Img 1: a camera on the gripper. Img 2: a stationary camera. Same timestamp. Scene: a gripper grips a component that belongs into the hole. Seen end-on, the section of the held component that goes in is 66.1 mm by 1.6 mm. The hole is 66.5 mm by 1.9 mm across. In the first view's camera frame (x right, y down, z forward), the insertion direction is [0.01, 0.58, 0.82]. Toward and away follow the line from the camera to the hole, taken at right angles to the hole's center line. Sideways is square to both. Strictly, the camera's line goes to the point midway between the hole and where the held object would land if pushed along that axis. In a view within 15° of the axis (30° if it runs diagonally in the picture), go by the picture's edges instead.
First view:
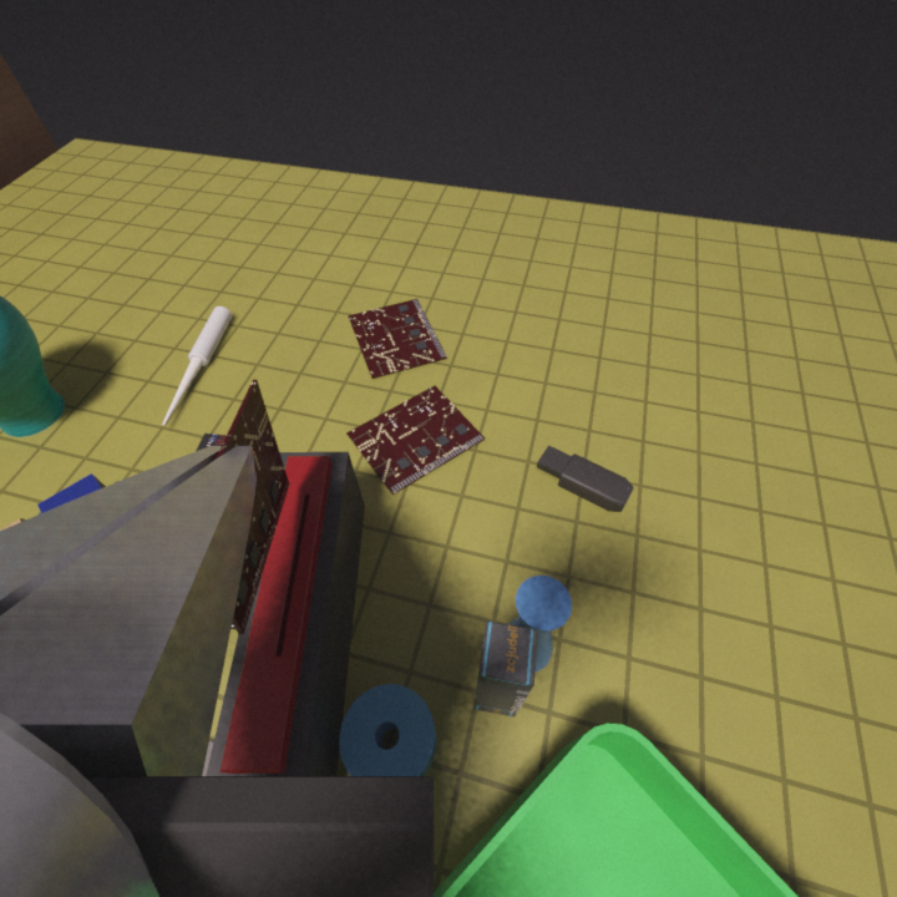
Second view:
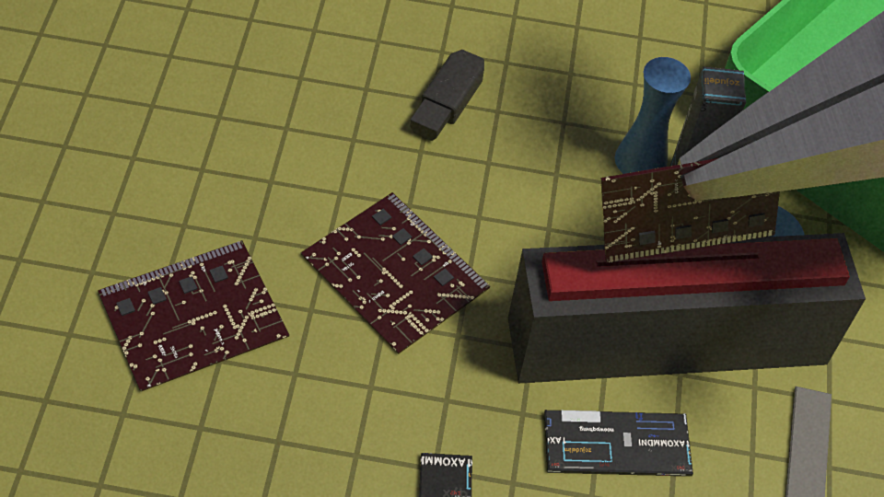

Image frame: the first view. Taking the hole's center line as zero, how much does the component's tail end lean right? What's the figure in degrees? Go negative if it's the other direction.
1
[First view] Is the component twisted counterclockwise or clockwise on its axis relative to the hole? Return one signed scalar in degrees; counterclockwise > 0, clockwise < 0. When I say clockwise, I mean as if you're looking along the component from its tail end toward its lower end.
0
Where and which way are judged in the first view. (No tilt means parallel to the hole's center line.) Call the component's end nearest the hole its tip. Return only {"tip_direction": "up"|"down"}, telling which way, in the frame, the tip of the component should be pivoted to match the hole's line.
{"tip_direction": "up"}
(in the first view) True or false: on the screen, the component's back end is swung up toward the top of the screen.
True
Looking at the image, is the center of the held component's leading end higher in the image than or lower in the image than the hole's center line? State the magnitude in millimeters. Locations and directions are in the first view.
0 mm
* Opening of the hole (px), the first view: [293, 567]
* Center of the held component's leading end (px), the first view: [267, 550]
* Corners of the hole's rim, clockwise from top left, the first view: [304, 496], [308, 496], [280, 653], [275, 653]
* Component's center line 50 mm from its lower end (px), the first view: [227, 452]
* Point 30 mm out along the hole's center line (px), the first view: [271, 534]
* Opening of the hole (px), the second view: [678, 259]
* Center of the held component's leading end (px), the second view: [689, 247]
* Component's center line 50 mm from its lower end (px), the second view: [692, 169]
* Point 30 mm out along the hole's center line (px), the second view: [695, 215]
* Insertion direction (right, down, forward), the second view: [-0.07, 0.57, 0.82]
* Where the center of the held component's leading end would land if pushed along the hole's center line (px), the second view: [681, 270]
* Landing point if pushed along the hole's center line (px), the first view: [280, 567]
